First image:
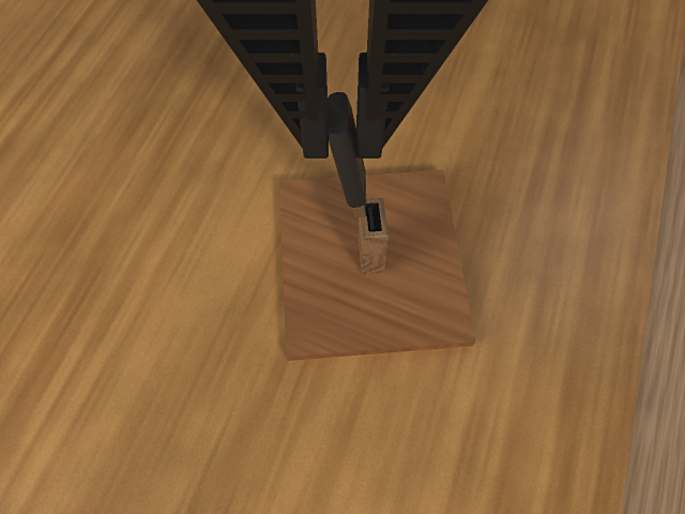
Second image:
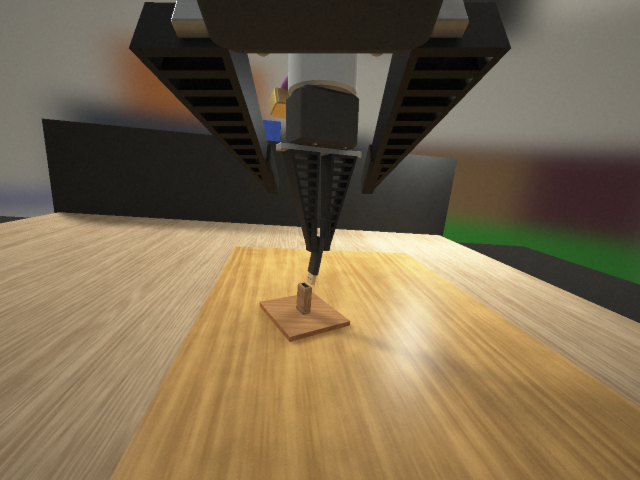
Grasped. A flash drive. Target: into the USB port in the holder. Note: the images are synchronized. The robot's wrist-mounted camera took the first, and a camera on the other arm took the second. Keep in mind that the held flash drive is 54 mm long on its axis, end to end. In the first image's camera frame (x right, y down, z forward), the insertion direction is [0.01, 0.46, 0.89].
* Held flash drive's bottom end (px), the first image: [360, 203]
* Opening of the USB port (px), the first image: [373, 217]
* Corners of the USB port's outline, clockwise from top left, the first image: [365, 203], [378, 202], [382, 231], [368, 232]
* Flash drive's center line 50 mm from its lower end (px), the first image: [339, 120]
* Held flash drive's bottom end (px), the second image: [310, 283]
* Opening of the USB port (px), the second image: [304, 285]
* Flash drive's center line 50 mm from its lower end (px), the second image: [319, 240]
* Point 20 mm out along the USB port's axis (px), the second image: [306, 268]
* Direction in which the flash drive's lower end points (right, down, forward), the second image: [-0.20, 0.97, 0.14]
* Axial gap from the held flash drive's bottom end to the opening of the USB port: 3.3 mm
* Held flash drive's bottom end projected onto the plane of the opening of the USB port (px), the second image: [310, 286]
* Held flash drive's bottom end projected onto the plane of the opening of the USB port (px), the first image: [360, 208]
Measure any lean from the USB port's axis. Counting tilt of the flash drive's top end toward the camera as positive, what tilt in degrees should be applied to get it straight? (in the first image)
-2°
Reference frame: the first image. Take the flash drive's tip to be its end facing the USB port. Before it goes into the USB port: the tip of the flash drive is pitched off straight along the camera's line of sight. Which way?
Away from the lens
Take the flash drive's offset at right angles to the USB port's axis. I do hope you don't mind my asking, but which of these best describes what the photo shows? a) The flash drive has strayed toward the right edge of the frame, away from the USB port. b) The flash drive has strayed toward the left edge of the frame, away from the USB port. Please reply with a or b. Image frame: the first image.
b
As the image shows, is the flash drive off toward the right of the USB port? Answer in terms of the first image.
No
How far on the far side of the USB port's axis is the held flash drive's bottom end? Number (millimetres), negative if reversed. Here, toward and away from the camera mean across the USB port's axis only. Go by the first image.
3.6
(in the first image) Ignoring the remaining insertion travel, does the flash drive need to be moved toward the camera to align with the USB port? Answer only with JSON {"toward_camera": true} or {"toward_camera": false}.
{"toward_camera": true}
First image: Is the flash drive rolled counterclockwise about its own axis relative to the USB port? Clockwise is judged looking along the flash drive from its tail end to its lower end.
No
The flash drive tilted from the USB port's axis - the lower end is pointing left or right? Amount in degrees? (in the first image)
Right, 8°
